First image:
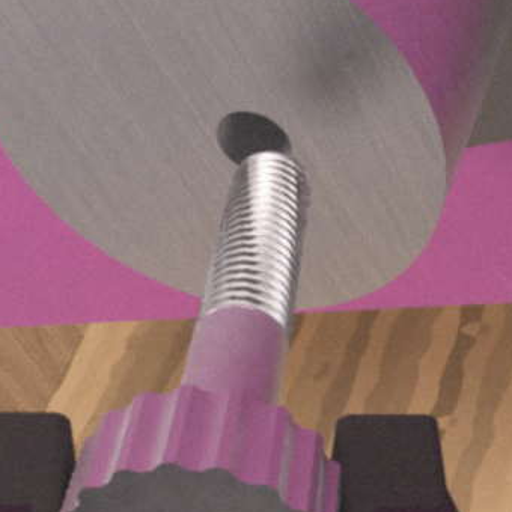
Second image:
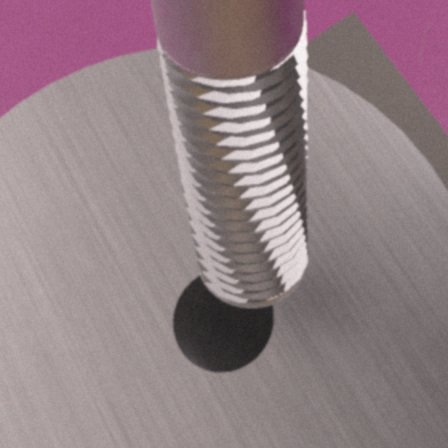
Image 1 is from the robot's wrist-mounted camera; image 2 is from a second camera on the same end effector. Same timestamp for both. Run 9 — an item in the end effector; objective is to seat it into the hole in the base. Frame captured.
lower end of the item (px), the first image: [271, 186]
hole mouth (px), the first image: [253, 143]
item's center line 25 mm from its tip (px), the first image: [251, 286]
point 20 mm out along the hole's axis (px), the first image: [207, 237]
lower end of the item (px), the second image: [252, 261]
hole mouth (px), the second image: [222, 319]
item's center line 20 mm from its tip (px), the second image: [242, 150]
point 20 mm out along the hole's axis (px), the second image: [164, 279]
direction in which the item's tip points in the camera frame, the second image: [0.11, 0.58, 0.81]
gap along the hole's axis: 0.0109 m
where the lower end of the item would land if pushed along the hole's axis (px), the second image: [277, 284]
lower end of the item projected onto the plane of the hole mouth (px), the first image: [296, 135]

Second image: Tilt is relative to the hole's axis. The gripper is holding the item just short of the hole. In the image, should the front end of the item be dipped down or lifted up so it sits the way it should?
up

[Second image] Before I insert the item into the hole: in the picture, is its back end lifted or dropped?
Lifted

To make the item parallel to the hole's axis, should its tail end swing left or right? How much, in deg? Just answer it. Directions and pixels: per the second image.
12.4° left

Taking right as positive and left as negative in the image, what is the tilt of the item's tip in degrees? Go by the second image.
-12.4°

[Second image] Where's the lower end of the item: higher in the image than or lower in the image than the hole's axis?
higher

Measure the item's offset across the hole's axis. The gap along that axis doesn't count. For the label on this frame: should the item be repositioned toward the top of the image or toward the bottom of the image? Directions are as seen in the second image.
Bottom

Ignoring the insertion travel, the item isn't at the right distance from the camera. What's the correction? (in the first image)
Move it farther from the camera.

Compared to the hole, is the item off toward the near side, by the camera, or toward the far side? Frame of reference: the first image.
Toward the near side, 5.5 mm.
